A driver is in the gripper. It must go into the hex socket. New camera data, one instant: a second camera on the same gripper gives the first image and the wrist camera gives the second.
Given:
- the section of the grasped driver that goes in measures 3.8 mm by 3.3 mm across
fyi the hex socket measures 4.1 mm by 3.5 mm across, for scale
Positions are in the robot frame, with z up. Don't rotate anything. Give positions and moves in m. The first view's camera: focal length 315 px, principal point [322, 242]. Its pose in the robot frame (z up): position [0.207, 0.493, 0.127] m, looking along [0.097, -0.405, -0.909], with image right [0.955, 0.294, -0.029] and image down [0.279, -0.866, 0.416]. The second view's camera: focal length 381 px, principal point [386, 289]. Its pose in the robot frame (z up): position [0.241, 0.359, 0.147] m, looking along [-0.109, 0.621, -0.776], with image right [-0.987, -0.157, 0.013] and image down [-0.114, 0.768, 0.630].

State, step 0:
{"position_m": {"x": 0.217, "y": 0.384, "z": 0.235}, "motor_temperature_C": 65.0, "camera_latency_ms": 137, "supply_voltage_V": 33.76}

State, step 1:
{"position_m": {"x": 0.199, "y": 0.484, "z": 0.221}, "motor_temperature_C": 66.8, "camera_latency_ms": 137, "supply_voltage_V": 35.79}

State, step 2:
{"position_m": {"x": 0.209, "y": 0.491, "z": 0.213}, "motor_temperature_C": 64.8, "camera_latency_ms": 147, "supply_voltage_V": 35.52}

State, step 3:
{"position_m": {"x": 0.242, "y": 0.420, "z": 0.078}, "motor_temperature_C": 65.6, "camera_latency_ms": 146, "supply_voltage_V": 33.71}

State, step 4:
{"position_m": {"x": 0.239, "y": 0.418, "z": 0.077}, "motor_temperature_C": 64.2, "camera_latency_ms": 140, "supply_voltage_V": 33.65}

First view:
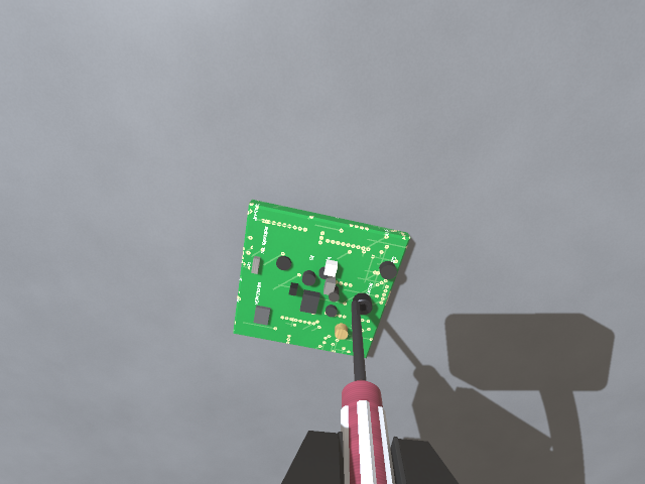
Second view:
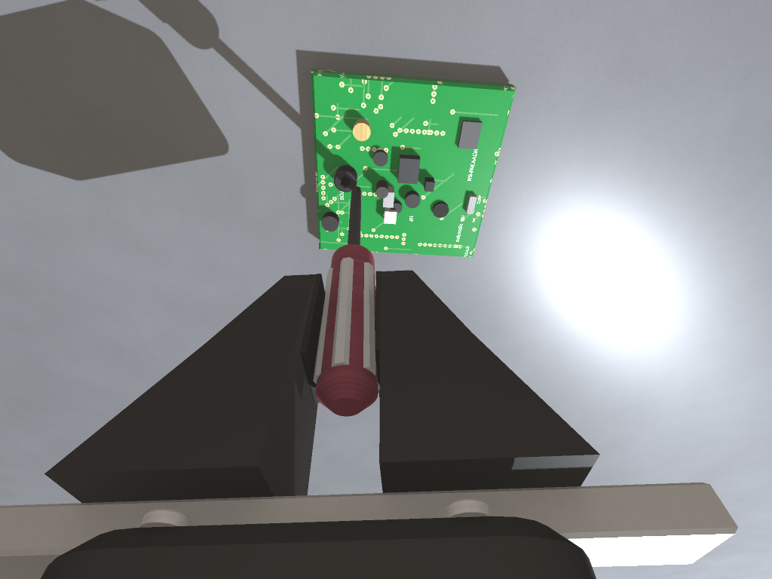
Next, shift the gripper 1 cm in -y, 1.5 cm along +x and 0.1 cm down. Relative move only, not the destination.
{"x": 0.015, "y": -0.010, "z": -0.001}
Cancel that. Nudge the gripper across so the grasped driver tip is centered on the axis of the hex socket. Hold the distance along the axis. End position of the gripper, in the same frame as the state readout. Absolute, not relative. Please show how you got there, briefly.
Now at {"x": 0.239, "y": 0.418, "z": 0.077}
Move by {"x": 0.004, "y": -0.002, "z": 0.000}
x: 0.239 + 0.004 = 0.243
y: 0.418 - 0.002 = 0.416
z: 0.077 + 0.000 = 0.077
Final answer: {"x": 0.243, "y": 0.416, "z": 0.077}
